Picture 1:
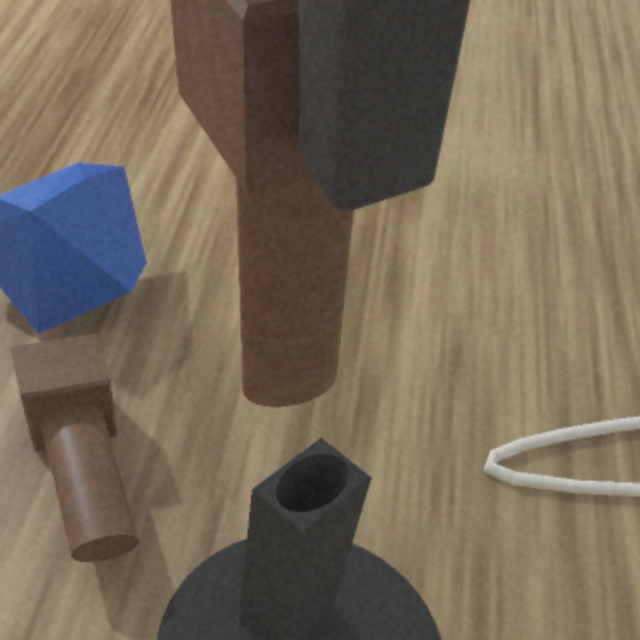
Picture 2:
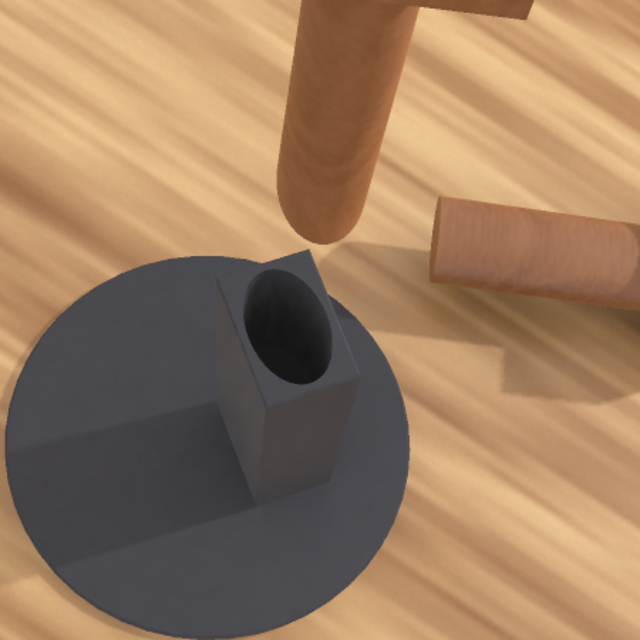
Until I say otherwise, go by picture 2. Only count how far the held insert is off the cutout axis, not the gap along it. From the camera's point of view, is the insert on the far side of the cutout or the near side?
The far side
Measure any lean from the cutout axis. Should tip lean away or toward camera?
away
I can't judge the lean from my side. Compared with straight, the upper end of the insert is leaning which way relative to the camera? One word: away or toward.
away
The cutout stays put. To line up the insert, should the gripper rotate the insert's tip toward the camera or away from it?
Rotate the tip 4° away from the camera.
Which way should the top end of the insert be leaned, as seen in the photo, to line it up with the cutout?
Left
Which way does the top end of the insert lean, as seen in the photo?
Right
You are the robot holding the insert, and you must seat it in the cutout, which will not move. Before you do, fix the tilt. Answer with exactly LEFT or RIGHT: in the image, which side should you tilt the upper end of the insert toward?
LEFT
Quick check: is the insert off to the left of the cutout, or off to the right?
It's off to the right.
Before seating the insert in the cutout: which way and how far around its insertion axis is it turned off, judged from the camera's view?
clockwise 23°
